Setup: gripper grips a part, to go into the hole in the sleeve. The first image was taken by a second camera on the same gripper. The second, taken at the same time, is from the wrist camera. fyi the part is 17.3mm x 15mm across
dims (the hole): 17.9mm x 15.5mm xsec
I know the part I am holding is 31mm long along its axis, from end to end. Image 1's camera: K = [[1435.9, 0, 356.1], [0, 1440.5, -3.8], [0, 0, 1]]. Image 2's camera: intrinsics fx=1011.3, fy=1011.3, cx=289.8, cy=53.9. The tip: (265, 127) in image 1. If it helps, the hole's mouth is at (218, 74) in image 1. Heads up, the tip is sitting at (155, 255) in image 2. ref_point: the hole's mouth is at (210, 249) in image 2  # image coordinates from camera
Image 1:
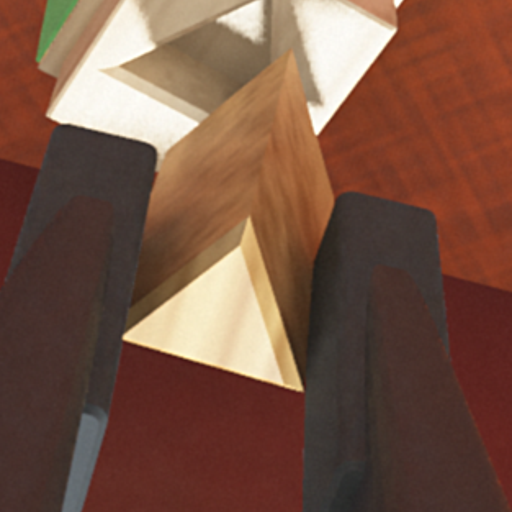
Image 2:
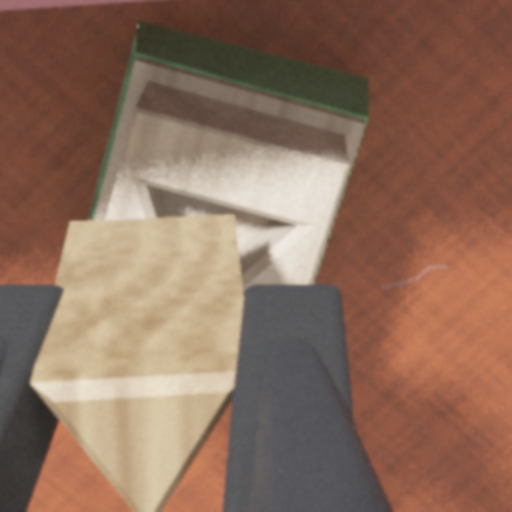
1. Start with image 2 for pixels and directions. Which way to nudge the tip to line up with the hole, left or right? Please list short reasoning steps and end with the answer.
Tip at (155, 255), hole at (210, 249)
Gap along the axis ≈ 4.9 mm
Pushed straight in, it lands at (160, 236)
Its miss has a component of 51.2 px left
Scale that way ≈ 8.81 px/mm
Offset = 51.2 / 8.81 = 5.8 mm
Answer: Right

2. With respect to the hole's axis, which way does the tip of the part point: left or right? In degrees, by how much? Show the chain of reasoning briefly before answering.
Tip at (155, 255)
30 mm back along its center line: (144, 433)
If it were straight, that would be at (107, 424)
The difference has a component of 37.9 px right
At about 12.48 px/mm, that's 37.9 / 12.48 = 3.0 mm
Its back end leans asin(3.0 / 30) = 6° that way, so its tip points left
Answer: Left, 6°

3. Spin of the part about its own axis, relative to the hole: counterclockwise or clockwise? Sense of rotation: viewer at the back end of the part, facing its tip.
Counterclockwise

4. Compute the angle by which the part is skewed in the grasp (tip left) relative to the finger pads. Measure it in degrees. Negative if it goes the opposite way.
+6

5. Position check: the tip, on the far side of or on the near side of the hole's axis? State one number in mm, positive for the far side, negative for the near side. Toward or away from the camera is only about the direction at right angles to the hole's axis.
-0.3

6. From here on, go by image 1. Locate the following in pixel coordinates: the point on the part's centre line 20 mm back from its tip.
(235, 245)

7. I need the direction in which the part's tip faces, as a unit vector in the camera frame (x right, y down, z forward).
[0.07, -0.42, 0.90]

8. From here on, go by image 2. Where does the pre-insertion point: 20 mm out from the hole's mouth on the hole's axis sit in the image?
(194, 343)

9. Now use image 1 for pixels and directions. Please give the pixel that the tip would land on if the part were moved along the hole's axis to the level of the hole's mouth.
(267, 101)

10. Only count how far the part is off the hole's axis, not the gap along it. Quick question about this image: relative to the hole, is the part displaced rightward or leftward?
It's displaced rightward.

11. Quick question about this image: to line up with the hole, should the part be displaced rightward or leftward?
It should be displaced leftward.
